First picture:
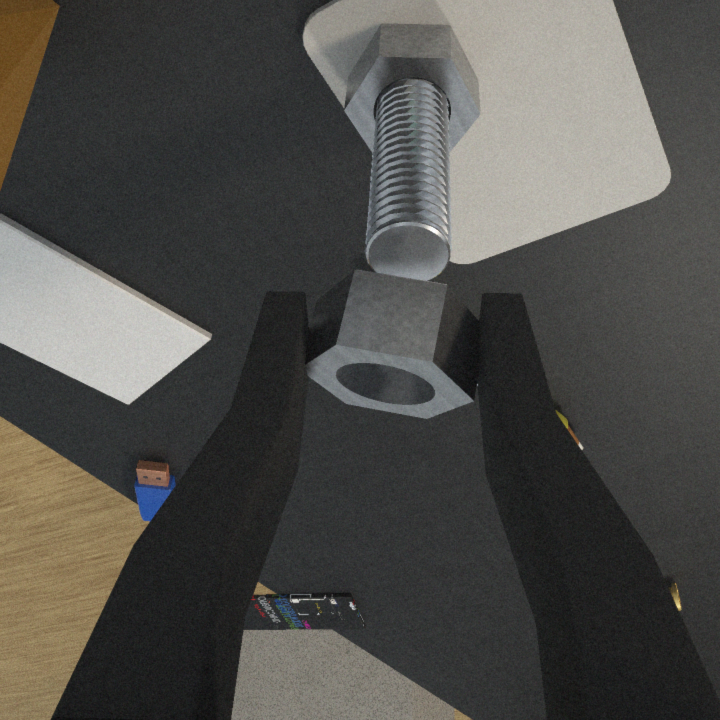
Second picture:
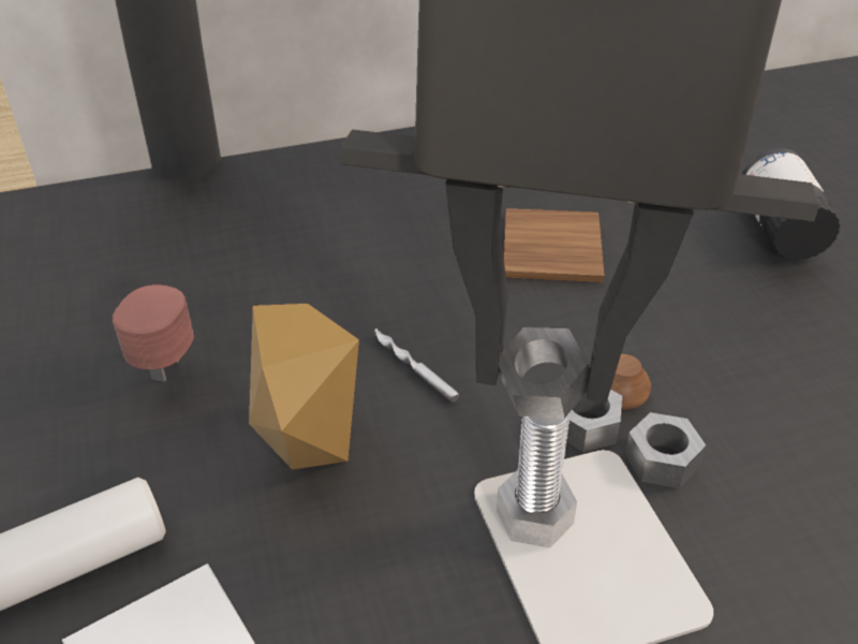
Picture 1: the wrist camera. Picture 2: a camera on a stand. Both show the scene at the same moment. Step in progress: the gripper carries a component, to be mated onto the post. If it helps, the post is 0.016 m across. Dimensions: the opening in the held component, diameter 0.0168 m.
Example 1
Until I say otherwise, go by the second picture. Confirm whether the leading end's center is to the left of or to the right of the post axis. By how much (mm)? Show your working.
Leading end at (546, 383), post at (546, 410)
Gap along the axis ≈ 13.3 mm
Pushed straight on, it lands at (543, 411)
Its miss has a component of 3.1 px left
Scale that way ≈ 2.99 px/mm
Offset = 3.1 / 2.99 = 1.0 mm
Answer: 1.0 mm left
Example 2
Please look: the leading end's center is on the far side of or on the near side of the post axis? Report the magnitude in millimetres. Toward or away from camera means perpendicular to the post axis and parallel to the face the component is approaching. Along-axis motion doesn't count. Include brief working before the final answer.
The second picture: leading end at (546, 383), post at (546, 410)
The first picture: leading end at (400, 312), post at (408, 255)
Let g be the gap along the axis, d the offset away from the second picture's camera, and s the offset to the right in the second picture
s ≈ -1.0 mm
In the second picture it looks 8.7 mm out along the axis: 0.7 g + 0.72 d = 8.7
In the first picture it looks 9.7 mm out along the axis: 0.69 g - 0.73 d - 0.02 s = 9.7
Solving: g = 13.2 mm, d = -0.8 mm
Answer: 0.8 mm to the near side
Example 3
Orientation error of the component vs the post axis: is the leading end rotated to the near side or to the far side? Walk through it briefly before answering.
If it were straight, the component would be seen about 46° from end-on
It's seen about 32° from end-on
Its tail end leans 46 - 32 = 14° to the near side, so its leading end points to the far side
Answer: Far side
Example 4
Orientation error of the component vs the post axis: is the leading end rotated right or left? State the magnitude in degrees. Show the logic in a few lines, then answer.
Leading end at (546, 383)
10 mm back along its center line: (542, 367)
If it were straight, that would be at (548, 361)
The difference has a component of 5.3 px left
At about 3.15 px/mm, that's 5.3 / 3.15 = 1.7 mm
Its tail end leans asin(1.7 / 10) = 10° that way, so its leading end points right
Answer: 10° right
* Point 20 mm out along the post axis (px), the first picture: (405, 339)
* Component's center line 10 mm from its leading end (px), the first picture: (389, 365)
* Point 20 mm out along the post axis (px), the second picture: (551, 367)
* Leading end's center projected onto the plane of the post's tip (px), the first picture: (402, 258)
